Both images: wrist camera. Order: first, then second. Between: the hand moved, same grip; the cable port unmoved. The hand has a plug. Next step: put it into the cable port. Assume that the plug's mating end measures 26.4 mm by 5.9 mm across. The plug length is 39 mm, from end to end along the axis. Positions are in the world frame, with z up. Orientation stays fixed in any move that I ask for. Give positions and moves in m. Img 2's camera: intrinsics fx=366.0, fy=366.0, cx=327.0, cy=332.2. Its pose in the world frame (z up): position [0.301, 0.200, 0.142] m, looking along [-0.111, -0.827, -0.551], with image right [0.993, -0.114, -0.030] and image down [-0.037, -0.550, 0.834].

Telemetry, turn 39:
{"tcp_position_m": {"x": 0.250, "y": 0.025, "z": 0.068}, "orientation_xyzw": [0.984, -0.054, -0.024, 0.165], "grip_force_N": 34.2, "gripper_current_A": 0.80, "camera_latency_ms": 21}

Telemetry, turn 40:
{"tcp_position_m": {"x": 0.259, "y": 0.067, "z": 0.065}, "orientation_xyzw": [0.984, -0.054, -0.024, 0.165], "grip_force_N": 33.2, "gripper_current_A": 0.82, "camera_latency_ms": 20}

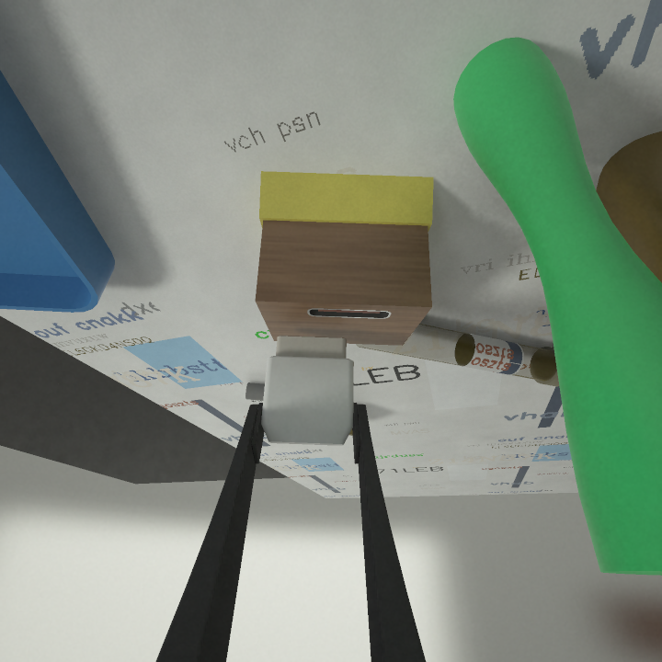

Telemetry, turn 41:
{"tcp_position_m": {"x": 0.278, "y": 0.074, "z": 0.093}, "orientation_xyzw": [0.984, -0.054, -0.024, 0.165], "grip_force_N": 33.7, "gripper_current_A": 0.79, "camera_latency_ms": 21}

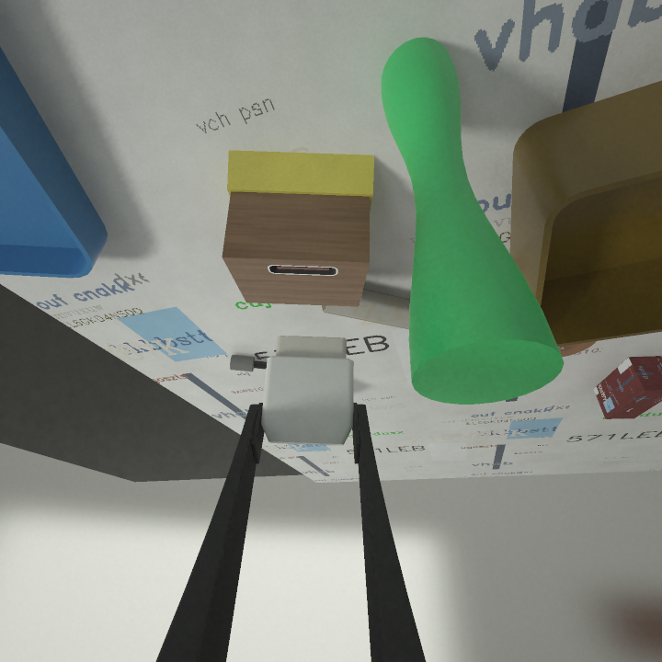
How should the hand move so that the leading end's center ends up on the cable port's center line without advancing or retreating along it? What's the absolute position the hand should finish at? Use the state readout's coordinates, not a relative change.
{"x": 0.273, "y": 0.075, "z": 0.093}
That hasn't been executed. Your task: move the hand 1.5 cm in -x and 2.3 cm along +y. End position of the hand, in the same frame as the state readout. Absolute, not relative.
{"x": 0.263, "y": 0.097, "z": 0.093}
